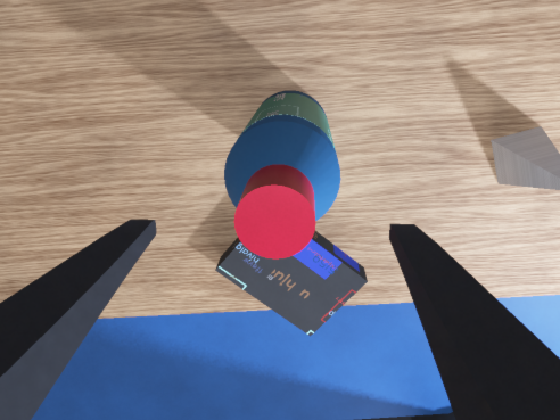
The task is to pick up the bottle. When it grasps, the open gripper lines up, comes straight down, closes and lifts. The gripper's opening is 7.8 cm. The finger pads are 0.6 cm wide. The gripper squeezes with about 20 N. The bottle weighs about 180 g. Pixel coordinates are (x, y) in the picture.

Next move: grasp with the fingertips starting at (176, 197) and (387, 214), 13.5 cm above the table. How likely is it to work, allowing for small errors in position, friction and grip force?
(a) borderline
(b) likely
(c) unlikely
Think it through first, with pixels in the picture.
Way in: clear.
The fingers overlap it by 1.1 cm from their tips.
Width at the pads: 2.7 cm
Once gripped, the pads press on it head-on.
Weight: about 180 g
Center of mass: (286, 152), 0.2 cm horizontally from the middle of where it's gripped
The pads can hold that.
Answer: b
